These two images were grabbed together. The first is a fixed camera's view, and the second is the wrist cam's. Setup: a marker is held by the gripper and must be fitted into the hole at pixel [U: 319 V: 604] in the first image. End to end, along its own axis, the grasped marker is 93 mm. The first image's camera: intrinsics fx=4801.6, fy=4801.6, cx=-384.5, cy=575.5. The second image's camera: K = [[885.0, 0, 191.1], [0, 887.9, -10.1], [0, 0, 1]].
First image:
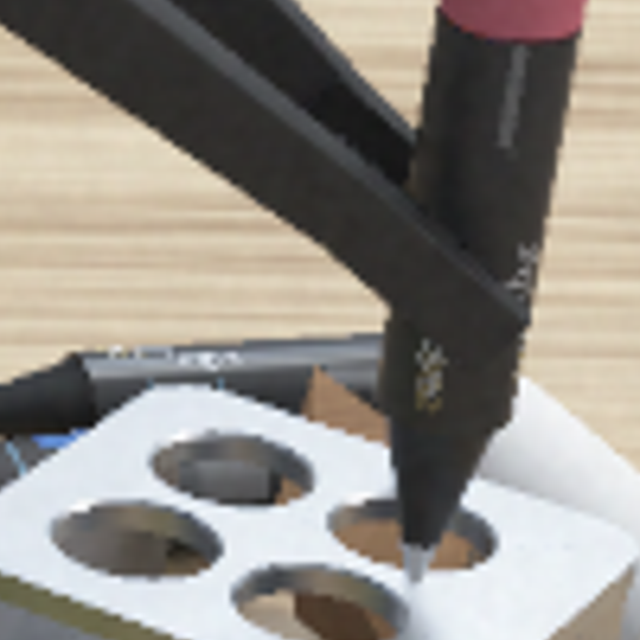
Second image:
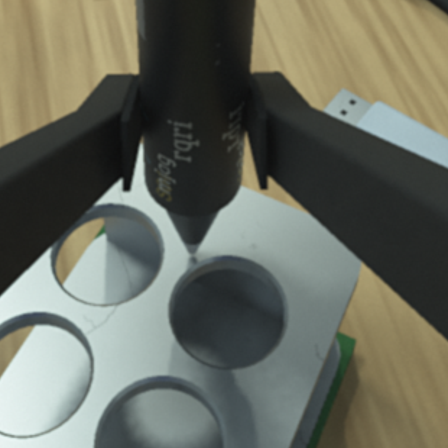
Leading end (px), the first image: (412, 582)
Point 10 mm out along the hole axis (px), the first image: (329, 540)
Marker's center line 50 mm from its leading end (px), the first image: (469, 254)
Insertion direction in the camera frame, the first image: [-0.07, 0.88, 0.47]
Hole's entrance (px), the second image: (228, 309)
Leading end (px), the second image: (192, 250)
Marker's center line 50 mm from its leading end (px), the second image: (194, 98)
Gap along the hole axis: 1 mm
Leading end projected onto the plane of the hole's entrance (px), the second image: (192, 253)
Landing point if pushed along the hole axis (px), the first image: (411, 590)

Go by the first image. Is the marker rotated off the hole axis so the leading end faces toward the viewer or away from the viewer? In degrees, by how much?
Away, 1°

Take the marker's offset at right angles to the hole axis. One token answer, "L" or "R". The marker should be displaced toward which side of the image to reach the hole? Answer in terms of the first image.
L

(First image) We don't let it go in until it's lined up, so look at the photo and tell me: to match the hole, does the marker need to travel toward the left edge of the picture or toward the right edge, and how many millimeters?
Toward the left edge, 12 mm

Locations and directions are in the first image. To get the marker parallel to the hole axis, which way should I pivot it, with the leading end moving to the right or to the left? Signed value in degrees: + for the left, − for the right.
0

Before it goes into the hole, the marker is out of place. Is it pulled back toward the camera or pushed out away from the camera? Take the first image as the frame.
Pushed out

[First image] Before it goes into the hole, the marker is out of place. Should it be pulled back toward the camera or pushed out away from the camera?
Pulled back
